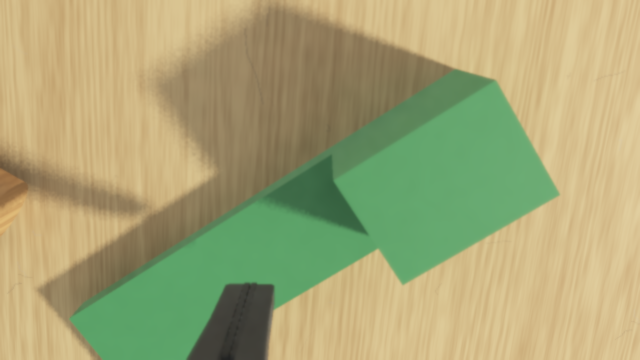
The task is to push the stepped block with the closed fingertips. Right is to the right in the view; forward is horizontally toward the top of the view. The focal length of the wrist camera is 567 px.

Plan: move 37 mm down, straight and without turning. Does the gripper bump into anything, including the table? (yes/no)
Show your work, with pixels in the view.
Path of the gripper's tip: (251, 290) to (266, 237)
Height above the table: 27 mm to -10 mm
After 18 mm, a finger hits the stepped block at (254, 270).
Answer: yes
